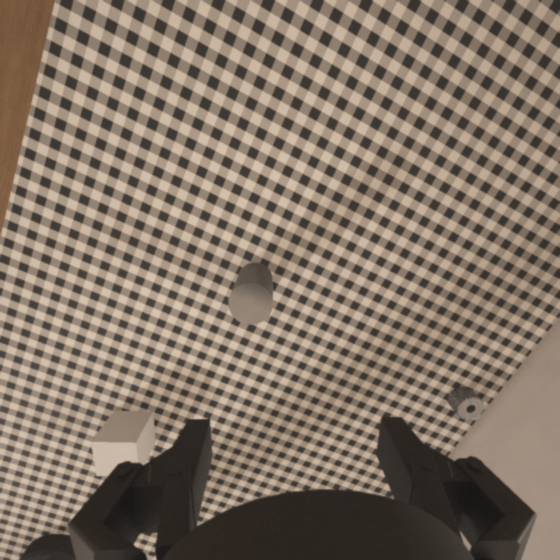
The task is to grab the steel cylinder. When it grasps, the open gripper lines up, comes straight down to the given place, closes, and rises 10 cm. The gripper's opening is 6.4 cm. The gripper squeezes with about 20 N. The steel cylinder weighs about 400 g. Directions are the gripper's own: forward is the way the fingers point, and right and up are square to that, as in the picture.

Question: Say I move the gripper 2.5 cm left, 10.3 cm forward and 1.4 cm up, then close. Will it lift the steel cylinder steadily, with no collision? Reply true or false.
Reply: false

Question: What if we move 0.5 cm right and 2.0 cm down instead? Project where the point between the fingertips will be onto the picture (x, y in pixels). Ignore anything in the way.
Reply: (307, 477)

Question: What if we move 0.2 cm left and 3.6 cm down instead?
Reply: (288, 507)

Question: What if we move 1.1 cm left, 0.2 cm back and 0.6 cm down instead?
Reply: (265, 453)

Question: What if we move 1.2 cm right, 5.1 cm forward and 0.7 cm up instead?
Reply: (311, 352)
